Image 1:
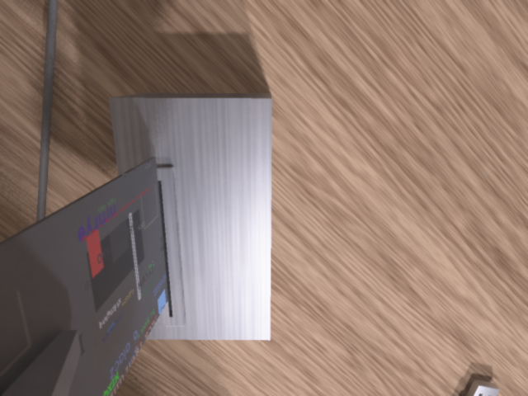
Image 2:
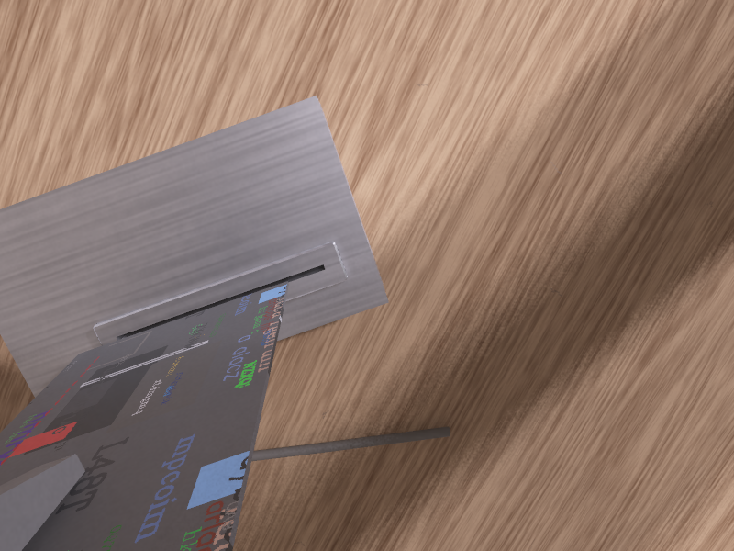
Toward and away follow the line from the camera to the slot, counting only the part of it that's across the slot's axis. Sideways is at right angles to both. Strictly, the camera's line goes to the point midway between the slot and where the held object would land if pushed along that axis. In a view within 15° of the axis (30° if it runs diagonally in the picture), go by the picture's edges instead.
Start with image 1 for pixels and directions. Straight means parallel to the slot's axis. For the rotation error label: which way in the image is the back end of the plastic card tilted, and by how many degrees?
Left, 3°
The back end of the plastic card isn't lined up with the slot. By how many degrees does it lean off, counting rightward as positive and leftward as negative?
-3°
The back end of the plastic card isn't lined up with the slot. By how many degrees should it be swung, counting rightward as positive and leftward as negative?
+3°
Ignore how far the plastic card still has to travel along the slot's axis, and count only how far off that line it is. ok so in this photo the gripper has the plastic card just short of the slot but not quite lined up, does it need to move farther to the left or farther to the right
farther to the right
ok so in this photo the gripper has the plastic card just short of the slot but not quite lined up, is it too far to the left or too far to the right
too far to the left
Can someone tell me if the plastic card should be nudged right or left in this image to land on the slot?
It should be nudged right.
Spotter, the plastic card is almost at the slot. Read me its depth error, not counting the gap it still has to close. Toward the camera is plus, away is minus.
+7.4 mm
